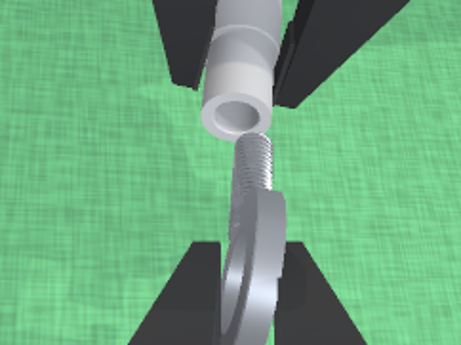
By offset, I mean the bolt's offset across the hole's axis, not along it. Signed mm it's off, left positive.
-4.0 mm
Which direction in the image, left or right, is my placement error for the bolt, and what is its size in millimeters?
Right, 4.0 mm
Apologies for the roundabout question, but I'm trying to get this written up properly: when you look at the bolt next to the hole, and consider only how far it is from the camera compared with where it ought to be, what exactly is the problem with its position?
It's too far from the camera
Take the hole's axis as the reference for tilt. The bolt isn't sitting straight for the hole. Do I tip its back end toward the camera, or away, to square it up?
Away
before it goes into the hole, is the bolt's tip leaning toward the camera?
no
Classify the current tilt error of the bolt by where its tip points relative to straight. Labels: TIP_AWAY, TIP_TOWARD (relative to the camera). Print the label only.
TIP_AWAY
